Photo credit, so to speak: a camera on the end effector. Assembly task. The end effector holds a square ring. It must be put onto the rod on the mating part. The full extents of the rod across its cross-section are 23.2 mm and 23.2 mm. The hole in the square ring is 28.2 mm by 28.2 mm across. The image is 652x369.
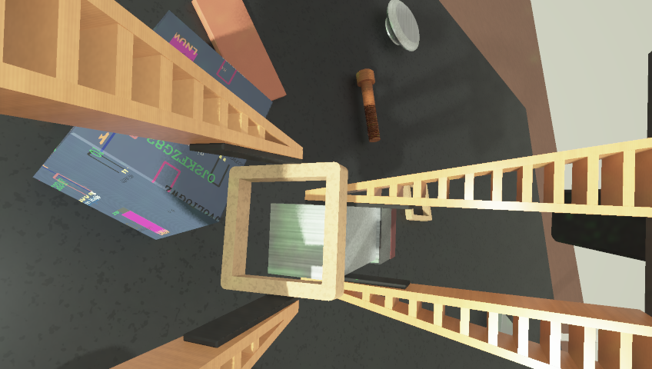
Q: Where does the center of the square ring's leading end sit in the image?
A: (288, 228)
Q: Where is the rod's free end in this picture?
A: (300, 240)
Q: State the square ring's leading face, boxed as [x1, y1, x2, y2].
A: [233, 166, 348, 298]
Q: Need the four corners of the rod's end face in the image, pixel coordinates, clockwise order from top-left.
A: (270, 203), (335, 205), (333, 281), (267, 273)
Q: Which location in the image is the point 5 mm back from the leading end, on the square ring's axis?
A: (280, 228)
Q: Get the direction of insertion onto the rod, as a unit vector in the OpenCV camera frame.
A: [0.37, 0.05, 0.93]
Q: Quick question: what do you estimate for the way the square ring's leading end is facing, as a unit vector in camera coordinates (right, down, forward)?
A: [0.40, 0.15, 0.91]
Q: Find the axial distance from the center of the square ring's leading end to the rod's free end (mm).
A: 11.2 mm
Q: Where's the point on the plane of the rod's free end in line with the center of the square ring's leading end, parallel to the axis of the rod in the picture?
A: (305, 226)
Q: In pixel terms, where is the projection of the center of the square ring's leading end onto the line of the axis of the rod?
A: (284, 243)
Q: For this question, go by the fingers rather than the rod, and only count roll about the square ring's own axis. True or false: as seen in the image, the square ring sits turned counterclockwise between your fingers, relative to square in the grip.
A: True
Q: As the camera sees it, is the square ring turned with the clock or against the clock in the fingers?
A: against
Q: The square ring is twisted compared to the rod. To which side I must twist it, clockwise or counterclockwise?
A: Clockwise
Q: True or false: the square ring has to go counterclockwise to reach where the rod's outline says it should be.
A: False.
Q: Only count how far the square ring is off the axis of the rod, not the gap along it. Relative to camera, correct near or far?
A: Far
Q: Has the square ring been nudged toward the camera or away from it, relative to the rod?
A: Toward it
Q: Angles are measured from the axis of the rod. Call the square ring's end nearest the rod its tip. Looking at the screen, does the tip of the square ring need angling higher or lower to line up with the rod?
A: Higher
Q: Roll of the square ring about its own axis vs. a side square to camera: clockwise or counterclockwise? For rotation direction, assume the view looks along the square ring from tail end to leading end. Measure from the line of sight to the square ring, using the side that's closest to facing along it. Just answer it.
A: counterclockwise
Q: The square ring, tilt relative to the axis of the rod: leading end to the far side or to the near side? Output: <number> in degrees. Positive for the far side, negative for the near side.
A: -1
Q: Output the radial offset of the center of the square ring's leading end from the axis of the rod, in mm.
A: 4.7 mm
